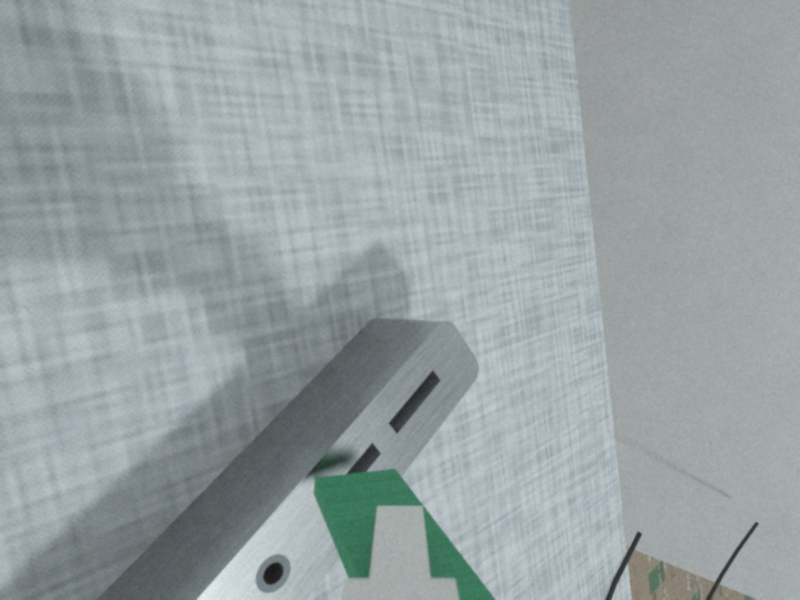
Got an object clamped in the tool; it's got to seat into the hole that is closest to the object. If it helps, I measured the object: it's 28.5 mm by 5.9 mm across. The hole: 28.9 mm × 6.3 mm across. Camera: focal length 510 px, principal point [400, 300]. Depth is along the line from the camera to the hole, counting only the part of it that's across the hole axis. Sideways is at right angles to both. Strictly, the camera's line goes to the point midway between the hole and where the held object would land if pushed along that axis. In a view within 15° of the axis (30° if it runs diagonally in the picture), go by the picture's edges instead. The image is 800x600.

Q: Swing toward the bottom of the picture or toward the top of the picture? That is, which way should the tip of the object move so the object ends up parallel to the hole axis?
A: Down
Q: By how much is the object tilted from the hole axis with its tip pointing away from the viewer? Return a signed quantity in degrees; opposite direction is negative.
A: 7
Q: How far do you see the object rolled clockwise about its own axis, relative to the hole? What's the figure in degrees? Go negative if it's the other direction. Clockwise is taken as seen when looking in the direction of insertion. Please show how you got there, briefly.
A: Across its tip, its midline runs from [313, 485] to [394, 476]
Matched to the hole, that would run from [322, 509] to [387, 452]
So it's rolled about 40° clockwise
So: 40
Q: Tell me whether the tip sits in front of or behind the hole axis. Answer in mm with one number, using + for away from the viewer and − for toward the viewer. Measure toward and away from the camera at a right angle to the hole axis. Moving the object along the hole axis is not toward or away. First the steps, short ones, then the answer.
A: Tip at [355, 480], hole at [351, 478]
Gap along the axis ≈ 9.8 mm
Pushed straight in, it lands at [340, 472]
Its miss has a component of 12.0 px toward the viewer
Scale that way ≈ 2.28 px/mm
Offset = 12.0 / 2.28 = 5.3 mm
So: -5.3
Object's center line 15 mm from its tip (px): [369, 504]
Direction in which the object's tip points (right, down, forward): [-0.37, -0.17, 0.91]
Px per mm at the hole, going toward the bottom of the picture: 2.9
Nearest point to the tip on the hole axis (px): [366, 486]
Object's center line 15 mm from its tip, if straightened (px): [380, 494]
